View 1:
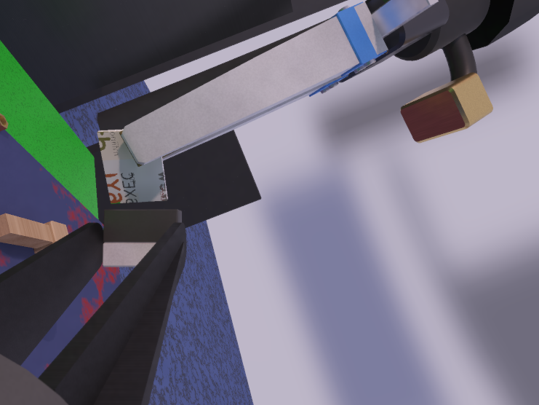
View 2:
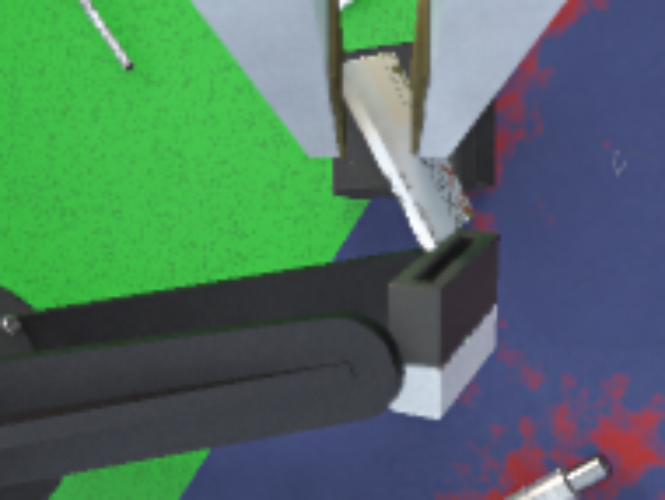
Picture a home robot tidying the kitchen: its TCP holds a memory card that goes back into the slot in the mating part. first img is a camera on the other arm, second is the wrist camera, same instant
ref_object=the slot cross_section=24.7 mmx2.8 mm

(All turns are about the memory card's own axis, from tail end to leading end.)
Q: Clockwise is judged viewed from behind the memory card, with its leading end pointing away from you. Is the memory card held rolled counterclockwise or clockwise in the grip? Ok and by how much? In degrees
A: Clockwise, 24°

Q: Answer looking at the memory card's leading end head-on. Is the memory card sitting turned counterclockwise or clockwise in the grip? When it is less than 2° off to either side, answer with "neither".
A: Counterclockwise
